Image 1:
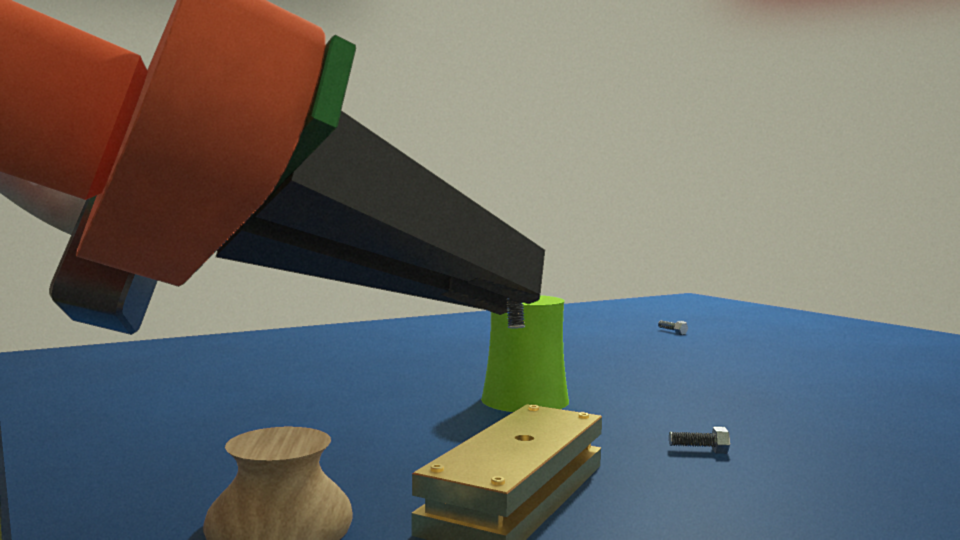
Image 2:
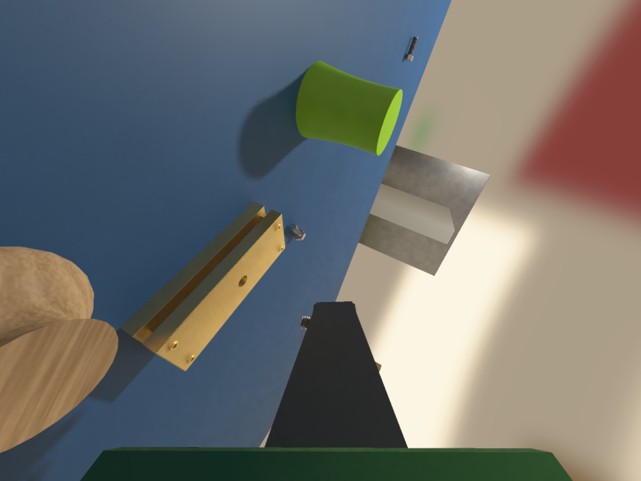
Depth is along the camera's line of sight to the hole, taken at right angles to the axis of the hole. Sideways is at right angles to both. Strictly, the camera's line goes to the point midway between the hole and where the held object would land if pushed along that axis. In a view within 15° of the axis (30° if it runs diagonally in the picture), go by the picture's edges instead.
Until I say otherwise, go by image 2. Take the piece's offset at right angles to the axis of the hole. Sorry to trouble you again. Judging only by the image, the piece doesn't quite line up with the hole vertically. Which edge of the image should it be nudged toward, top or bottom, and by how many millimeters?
Top, 3.1 mm

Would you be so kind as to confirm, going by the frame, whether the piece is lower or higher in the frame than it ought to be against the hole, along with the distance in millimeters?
Lower, 3.1 mm

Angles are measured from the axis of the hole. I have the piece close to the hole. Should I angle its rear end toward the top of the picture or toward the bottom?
Bottom

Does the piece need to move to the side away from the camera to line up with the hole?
Yes

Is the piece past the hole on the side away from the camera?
No
